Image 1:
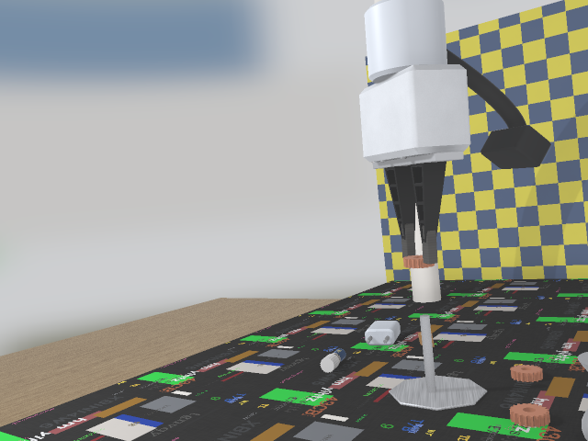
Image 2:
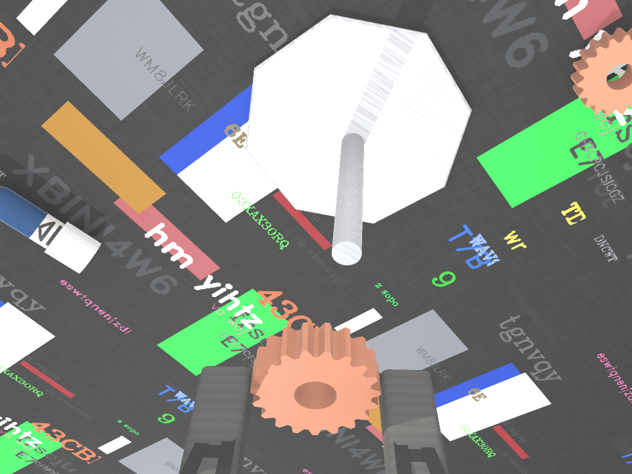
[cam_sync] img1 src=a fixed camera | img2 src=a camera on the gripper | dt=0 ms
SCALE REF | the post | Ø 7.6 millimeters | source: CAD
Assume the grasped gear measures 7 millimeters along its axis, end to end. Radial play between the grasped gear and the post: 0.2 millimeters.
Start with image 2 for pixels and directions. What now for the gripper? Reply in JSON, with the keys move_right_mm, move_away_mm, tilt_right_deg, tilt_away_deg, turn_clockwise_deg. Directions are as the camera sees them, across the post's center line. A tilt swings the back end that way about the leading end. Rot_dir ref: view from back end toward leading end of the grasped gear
{"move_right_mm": 4.8, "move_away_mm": 2.0, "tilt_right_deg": -4, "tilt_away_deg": 0, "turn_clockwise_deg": 0}
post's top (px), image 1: (424, 315)
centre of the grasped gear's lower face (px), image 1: (419, 265)
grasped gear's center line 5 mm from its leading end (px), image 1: (418, 259)
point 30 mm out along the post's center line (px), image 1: (420, 278)
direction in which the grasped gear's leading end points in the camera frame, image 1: [0.08, 0.99, 0.07]
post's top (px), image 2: (346, 253)
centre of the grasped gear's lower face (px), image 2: (316, 366)
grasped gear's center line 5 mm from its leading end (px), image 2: (315, 386)
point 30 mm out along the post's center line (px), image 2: (341, 340)
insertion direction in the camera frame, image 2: [0.08, -0.59, 0.80]
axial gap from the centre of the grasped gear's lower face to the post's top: 39 mm
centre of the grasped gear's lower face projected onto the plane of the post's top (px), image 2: (328, 245)
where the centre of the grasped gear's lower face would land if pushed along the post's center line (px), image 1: (423, 314)
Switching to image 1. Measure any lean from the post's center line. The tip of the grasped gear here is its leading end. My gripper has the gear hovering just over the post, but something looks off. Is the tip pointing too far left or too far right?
Too far left.
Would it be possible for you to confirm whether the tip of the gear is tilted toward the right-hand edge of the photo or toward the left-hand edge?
It is tilted toward the left-hand edge.
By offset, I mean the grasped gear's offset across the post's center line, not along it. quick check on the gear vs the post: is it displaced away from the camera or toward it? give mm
away from the camera, 5 mm
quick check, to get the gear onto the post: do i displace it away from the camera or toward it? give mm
toward the camera, 5 mm
